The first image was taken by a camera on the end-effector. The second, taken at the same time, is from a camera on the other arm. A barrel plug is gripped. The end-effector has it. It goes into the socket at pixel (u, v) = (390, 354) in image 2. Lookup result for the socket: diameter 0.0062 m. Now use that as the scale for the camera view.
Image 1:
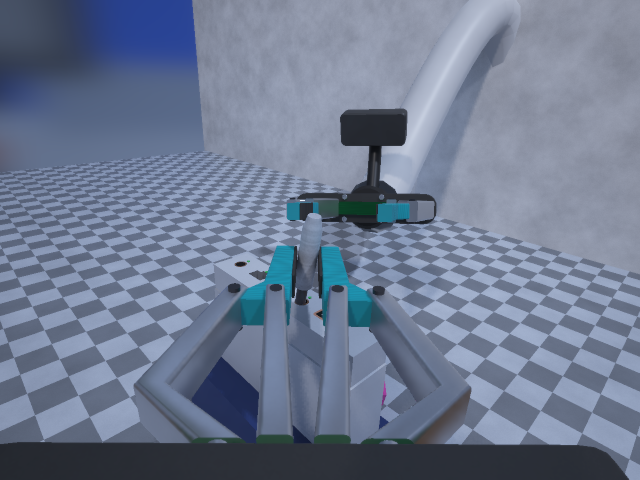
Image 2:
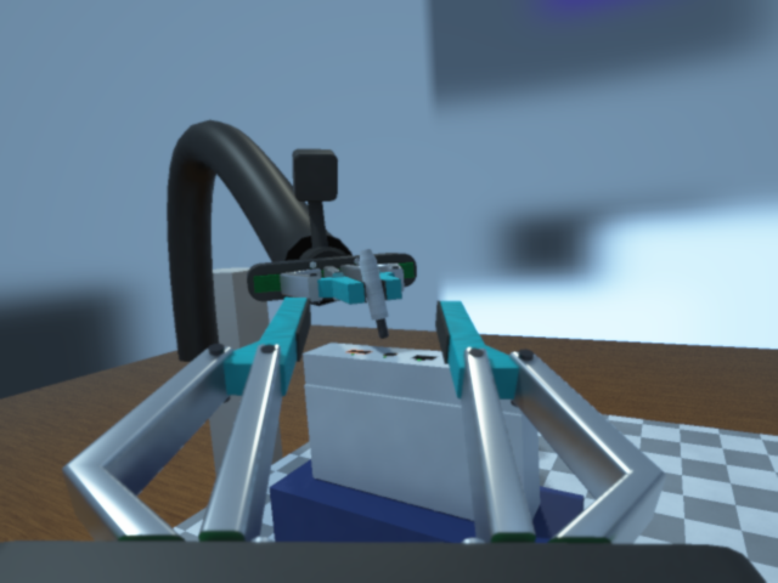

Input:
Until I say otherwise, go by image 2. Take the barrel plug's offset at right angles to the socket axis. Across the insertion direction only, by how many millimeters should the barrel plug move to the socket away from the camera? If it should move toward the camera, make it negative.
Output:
-11.4 mm
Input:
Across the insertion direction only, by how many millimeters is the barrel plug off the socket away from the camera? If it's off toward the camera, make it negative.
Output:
+11.4 mm
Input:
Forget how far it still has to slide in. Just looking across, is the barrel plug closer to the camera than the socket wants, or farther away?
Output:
farther away
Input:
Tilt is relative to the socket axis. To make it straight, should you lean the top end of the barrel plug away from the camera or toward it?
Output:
toward
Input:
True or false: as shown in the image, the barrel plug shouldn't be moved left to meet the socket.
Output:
True
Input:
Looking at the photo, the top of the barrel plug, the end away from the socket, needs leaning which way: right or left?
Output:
right
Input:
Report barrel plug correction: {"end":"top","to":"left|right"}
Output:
{"end":"top","to":"right"}
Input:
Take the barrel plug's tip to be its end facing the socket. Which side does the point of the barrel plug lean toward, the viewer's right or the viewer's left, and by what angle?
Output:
The viewer's right, 8°
